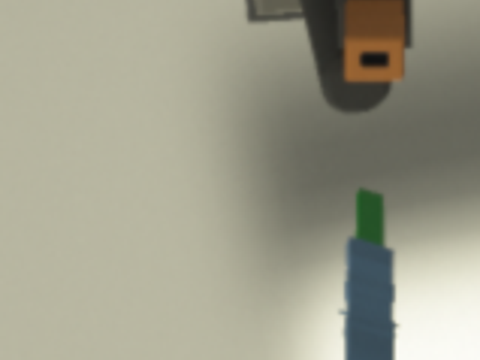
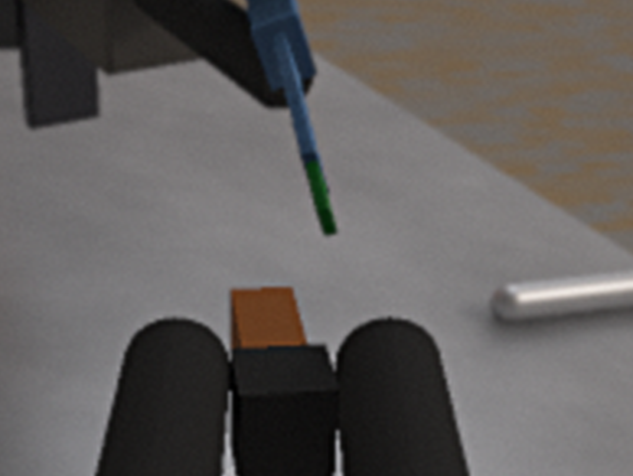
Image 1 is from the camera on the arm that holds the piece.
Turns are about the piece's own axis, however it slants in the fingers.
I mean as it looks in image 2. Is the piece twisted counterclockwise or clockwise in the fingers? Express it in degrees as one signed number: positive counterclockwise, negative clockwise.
+19.7

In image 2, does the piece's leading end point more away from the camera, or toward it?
Toward

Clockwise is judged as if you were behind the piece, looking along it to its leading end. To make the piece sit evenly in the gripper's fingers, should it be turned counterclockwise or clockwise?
Counterclockwise
